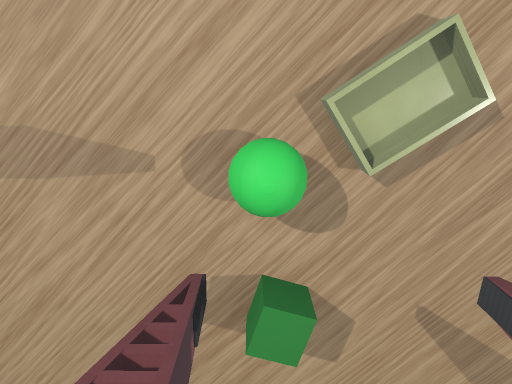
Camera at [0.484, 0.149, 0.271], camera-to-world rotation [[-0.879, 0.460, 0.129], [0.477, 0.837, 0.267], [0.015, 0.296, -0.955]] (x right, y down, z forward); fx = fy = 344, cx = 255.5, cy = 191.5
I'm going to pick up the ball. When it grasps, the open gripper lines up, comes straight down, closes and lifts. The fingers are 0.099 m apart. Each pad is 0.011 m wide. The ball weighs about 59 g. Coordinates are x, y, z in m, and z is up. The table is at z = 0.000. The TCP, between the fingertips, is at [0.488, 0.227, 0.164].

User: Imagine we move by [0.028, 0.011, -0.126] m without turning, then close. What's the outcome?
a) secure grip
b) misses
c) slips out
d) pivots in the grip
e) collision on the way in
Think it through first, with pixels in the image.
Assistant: Open fingertips: [203, 217] and [338, 219]
Their height above the table: 0.037 m
Way in: clear.
The fingers overlap it by 0.008 m from their tips.
They meet a corner or a slope.
That's too steep for friction to hold.
Answer: c

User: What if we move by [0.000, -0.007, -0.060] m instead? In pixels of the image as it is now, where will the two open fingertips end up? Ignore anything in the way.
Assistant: [214, 213] and [403, 215]

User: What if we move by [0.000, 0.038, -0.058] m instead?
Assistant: [255, 281] and [434, 282]

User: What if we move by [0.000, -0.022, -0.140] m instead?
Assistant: [214, 157] and [349, 159]
